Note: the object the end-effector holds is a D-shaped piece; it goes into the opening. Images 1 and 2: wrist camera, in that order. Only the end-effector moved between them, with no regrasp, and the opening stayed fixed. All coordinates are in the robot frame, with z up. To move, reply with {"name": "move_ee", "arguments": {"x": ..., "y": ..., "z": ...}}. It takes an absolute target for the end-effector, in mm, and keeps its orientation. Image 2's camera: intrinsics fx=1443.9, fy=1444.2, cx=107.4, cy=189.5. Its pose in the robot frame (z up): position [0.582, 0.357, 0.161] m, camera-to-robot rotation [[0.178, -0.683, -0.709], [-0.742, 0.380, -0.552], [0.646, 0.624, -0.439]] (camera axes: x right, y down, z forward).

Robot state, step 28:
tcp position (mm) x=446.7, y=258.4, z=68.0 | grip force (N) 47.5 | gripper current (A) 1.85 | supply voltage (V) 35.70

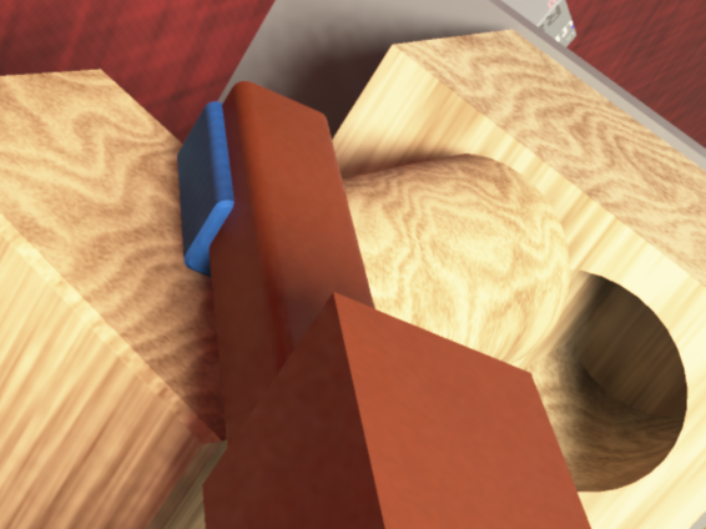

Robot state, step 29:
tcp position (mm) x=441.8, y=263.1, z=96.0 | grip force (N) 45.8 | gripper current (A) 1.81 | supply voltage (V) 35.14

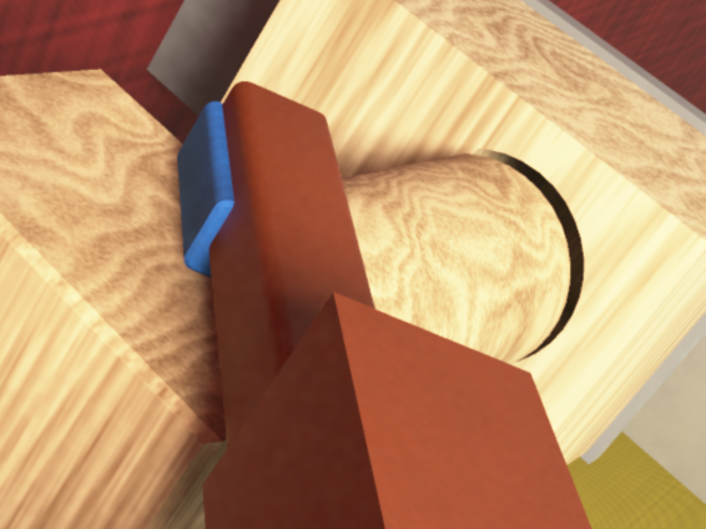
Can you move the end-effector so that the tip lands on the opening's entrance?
{"name": "move_ee", "arguments": {"x": 439.8, "y": 257.9, "z": 95.9}}
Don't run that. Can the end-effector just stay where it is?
{"name": "move_ee", "arguments": {"x": 441.8, "y": 263.1, "z": 96.0}}
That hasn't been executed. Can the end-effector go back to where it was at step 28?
{"name": "move_ee", "arguments": {"x": 446.7, "y": 258.4, "z": 68.0}}
